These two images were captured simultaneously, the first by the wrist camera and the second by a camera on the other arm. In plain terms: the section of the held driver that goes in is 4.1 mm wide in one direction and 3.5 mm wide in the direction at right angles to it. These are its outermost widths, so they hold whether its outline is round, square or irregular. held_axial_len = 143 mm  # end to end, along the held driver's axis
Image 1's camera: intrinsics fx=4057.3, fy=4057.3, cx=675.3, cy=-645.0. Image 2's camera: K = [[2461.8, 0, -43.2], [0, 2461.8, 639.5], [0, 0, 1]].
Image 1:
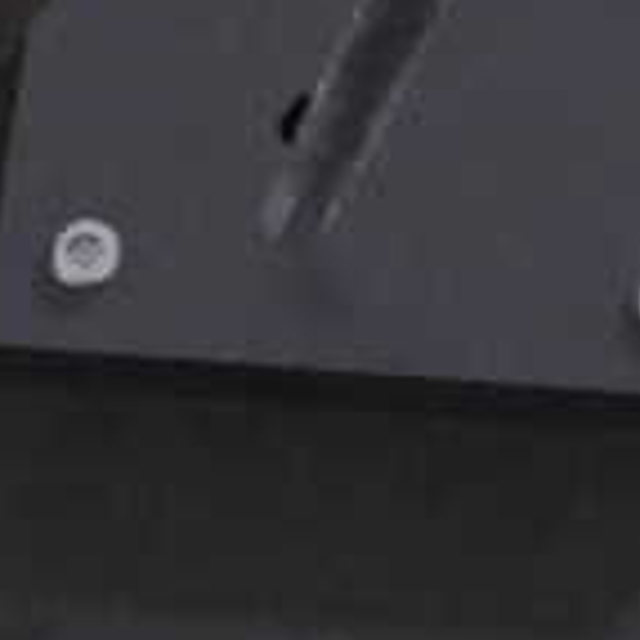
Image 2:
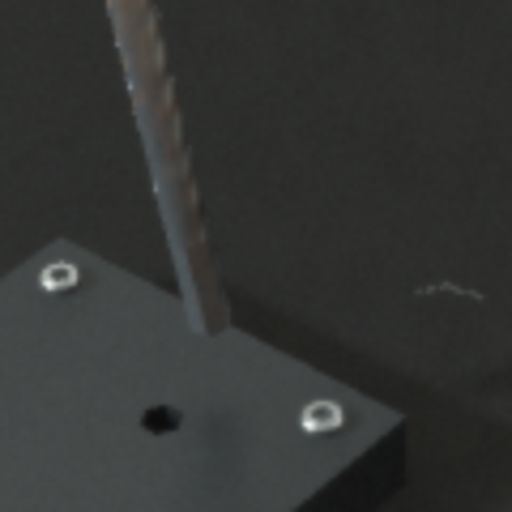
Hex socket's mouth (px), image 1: (313, 127)
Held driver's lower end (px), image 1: (293, 221)
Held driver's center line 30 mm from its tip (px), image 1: (379, 49)
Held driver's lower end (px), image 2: (212, 326)
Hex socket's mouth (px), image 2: (161, 419)
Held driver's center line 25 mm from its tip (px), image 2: (153, 92)
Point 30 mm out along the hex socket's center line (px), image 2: (140, 161)
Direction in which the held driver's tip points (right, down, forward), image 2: [0.27, 0.76, 0.60]
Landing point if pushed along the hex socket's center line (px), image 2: (215, 376)
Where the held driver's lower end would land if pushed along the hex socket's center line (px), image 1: (300, 253)

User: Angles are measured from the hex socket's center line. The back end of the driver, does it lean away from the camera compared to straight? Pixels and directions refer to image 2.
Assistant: Yes

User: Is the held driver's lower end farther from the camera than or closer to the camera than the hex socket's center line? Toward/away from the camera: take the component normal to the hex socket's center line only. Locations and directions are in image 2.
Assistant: Farther

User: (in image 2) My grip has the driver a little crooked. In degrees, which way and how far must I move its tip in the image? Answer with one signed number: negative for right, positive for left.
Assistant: 9°

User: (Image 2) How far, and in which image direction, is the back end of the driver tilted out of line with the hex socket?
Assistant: 9° to the left

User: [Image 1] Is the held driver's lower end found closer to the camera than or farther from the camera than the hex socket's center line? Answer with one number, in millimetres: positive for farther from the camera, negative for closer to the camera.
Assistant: -7

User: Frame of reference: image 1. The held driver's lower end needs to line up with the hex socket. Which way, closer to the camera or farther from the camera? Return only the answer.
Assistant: Farther
